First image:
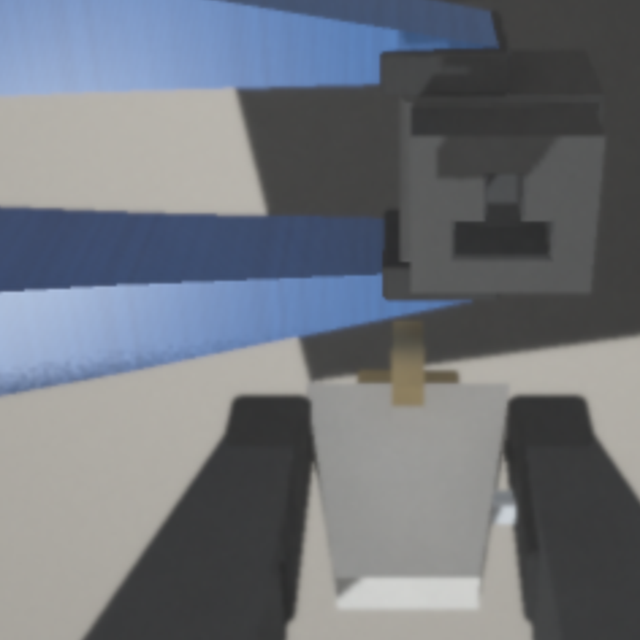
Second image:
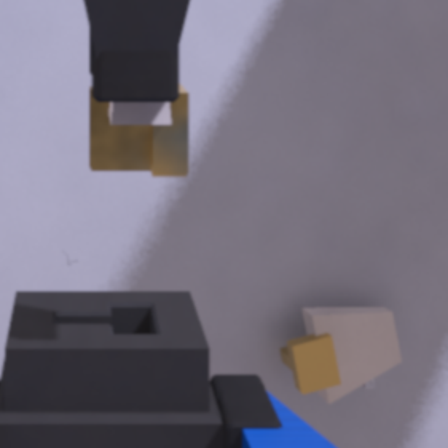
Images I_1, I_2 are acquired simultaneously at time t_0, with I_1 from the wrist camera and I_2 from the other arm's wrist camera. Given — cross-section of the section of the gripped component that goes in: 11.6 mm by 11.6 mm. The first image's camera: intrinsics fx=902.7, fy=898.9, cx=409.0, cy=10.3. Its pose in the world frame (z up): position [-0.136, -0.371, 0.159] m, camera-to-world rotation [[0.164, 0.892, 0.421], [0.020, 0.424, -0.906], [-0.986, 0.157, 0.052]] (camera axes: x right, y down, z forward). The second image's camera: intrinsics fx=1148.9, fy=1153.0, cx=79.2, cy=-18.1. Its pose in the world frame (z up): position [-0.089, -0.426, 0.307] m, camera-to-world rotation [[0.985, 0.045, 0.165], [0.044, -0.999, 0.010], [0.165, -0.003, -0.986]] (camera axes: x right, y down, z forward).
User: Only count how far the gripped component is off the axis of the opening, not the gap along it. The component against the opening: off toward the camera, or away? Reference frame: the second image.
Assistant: toward the camera
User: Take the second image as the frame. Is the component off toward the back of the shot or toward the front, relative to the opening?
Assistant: Toward the front
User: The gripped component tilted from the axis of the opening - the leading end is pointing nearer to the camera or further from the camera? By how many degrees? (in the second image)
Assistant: 0°
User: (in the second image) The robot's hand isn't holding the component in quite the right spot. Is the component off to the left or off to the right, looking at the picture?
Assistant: It's off to the right.
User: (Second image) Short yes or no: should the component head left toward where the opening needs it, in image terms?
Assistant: Yes
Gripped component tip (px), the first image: (408,359)
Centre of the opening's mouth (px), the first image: (504,217)
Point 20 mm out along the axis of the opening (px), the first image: (521,322)
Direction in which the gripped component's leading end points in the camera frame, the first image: [0.00, -0.38, 0.92]
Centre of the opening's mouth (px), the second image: (104,317)
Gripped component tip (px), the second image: (136,168)
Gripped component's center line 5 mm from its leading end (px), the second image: (136,127)
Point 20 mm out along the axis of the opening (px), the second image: (104,166)
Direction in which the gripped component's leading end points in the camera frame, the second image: [0.00, 1.00, 0.01]
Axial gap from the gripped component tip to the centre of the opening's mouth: 22.0 mm
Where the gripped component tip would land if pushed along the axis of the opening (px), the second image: (136,349)
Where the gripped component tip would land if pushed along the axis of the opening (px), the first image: (408,239)
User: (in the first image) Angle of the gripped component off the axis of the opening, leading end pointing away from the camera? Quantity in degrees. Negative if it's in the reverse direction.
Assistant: 0
